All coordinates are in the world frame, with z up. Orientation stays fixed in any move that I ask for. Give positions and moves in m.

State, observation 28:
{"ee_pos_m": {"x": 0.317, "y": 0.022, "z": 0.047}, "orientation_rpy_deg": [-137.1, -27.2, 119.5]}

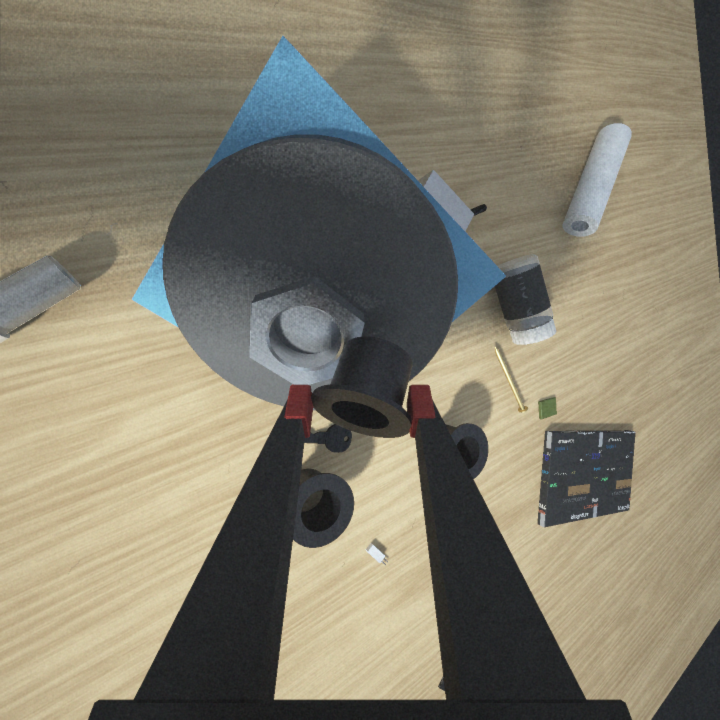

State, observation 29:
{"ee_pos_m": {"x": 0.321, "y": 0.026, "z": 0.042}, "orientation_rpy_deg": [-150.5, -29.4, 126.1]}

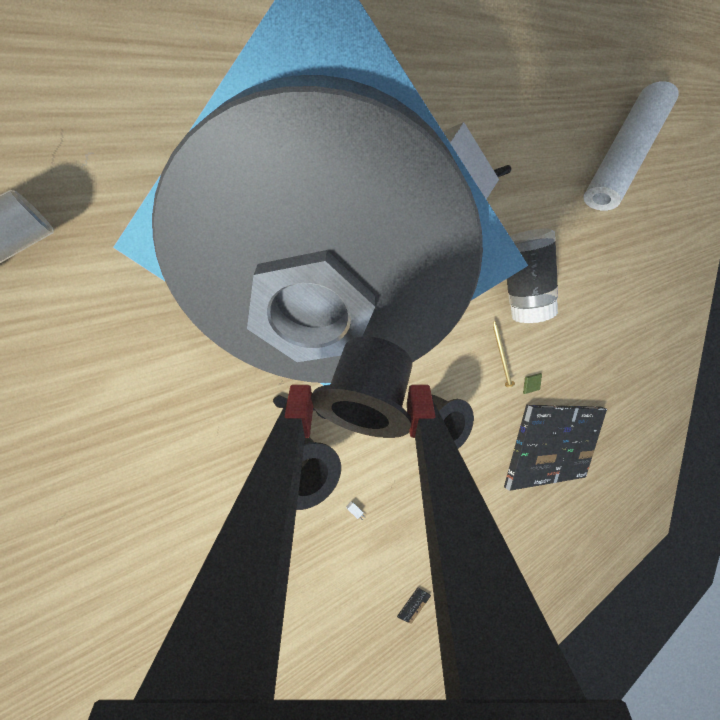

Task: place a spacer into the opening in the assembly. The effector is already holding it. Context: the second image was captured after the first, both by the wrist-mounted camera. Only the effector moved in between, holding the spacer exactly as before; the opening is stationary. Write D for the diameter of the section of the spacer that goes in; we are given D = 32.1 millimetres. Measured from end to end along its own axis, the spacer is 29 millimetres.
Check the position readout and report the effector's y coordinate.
0.026

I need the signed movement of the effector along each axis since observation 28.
{"x": 0.004, "y": 0.004, "z": -0.005}
